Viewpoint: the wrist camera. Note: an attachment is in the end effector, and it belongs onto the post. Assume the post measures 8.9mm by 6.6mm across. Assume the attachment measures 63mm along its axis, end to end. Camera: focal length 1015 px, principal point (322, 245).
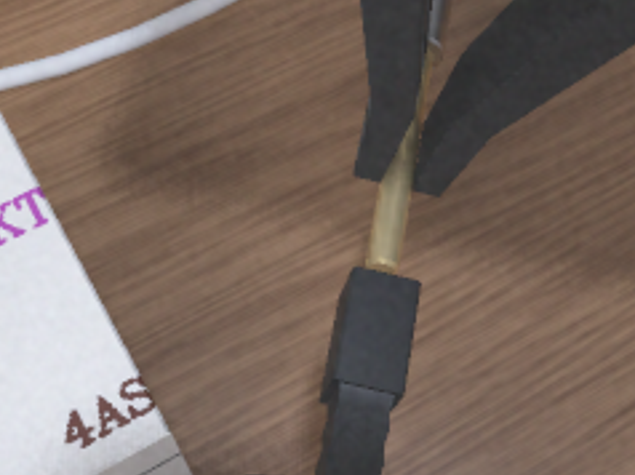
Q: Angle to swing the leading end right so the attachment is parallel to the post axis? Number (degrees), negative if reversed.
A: -0.1

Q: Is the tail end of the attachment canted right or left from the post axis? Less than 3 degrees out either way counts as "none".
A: none

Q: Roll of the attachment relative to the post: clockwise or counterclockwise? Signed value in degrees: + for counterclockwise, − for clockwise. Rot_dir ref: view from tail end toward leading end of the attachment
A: 0.0

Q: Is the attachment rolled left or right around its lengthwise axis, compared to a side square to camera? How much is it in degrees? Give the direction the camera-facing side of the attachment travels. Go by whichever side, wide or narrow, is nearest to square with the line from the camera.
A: Right, 8.7 degrees

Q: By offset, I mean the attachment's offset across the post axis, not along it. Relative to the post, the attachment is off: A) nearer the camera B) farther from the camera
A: A

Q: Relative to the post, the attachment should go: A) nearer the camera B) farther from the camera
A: B

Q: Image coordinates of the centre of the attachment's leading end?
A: (379, 288)

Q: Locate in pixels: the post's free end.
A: (381, 271)

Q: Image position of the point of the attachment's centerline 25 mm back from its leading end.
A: (353, 436)

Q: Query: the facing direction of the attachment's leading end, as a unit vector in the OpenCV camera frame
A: [0.18, -0.88, 0.44]

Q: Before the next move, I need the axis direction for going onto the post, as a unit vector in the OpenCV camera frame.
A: [0.18, -0.88, 0.44]

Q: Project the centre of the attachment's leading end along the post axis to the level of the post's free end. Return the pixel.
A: (397, 183)
